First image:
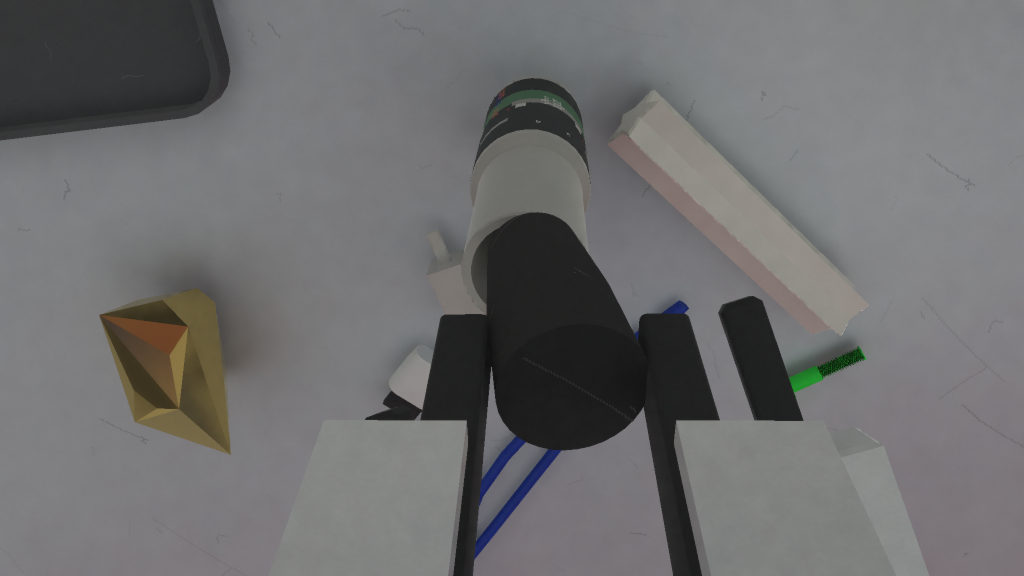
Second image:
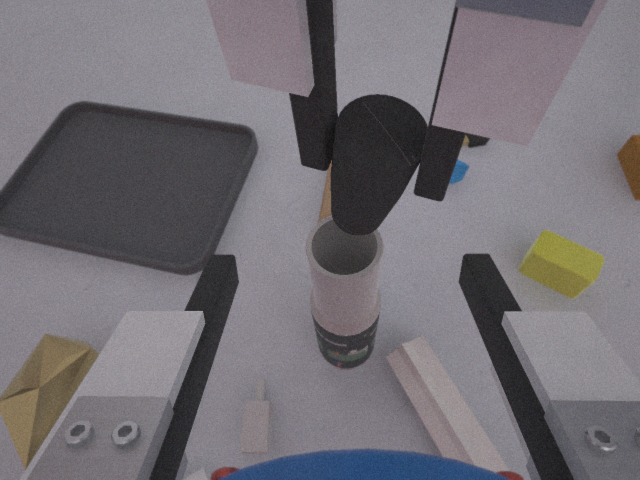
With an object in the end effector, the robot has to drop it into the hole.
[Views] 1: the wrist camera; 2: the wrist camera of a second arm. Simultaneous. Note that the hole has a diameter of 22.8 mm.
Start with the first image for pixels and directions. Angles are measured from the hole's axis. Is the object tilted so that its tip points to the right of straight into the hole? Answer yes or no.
no

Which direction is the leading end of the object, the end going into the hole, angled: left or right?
left

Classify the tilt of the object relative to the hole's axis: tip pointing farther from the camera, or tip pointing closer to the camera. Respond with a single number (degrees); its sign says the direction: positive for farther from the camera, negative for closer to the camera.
-3

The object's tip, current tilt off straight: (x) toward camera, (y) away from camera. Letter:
x

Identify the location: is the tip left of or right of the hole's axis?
Right

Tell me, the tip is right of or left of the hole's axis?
Right

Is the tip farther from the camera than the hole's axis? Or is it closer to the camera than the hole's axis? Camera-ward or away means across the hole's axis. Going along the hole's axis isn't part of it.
Closer

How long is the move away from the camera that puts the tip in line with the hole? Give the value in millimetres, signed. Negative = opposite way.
+8.7
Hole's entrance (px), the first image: (525, 272)
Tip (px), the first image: (533, 254)
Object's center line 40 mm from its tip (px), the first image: (570, 379)
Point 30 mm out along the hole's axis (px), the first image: (521, 348)
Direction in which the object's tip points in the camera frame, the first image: [-0.12, -0.51, 0.85]
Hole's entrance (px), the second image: (344, 245)
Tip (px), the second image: (357, 211)
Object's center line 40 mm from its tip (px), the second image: (380, 137)
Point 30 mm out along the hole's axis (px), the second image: (343, 193)
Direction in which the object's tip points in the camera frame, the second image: [-0.07, 0.40, 0.91]
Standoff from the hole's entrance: 9.4 mm
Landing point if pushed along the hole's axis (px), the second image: (356, 226)
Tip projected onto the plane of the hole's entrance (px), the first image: (533, 234)
